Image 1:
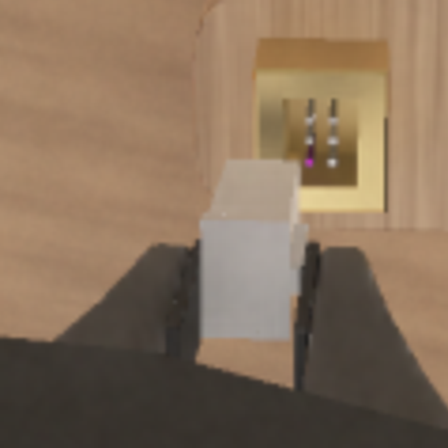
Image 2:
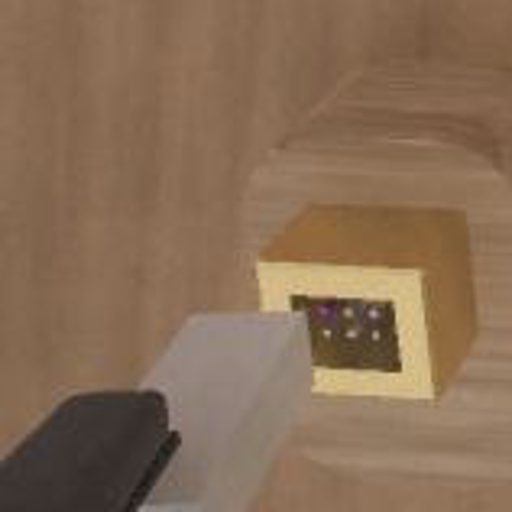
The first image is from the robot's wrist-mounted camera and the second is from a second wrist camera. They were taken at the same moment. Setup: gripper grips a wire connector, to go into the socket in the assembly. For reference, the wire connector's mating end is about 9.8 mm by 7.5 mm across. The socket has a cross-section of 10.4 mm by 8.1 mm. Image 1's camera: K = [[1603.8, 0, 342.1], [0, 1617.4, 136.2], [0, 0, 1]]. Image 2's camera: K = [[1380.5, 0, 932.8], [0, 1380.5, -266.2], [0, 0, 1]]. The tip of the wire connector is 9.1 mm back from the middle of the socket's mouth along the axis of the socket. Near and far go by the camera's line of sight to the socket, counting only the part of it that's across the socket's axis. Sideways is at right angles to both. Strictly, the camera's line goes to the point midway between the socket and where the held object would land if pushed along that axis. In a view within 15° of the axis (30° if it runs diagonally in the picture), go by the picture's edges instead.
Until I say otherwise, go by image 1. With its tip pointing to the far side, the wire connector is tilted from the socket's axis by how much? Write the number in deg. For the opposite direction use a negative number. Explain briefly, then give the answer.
If it were straight, the wire connector would be seen about 26° from end-on
It's seen about 18° from end-on
Its back end leans 26 - 18 = 8° to the near side, so its tip points to the far side
Answer: 8
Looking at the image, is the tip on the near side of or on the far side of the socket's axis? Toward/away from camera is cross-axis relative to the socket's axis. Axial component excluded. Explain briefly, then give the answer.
Image 1: tip at (263, 204), socket at (321, 143)
Image 2: tip at (255, 346), socket at (345, 334)
Let g be the gap along the axis, d the offset away from image 1's camera, and s the offset to the right in image 1
s ≈ -5.4 mm
In image 1 it looks 6.7 mm out along the axis: 0.4 g + 0.92 d + 0.04 s = 6.7
In image 2 it looks 4.6 mm out along the axis: 0.72 g + 0.36 d + 0.6 s = 4.6
Solving: g = 9.1 mm, d = 3.6 mm
Answer: Far side
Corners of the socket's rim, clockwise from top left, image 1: (283, 98), (358, 99), (358, 187), (284, 187)
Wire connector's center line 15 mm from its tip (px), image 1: (251, 253)
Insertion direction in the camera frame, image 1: [0.01, -0.40, 0.92]
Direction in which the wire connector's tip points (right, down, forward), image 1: [0.03, -0.27, 0.96]
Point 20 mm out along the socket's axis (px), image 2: (224, 499)
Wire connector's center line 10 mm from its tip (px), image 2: (203, 429)
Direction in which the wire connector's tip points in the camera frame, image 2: [-0.05, -0.24, 0.97]
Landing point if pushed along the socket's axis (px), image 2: (309, 280)
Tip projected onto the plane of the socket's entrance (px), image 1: (268, 168)
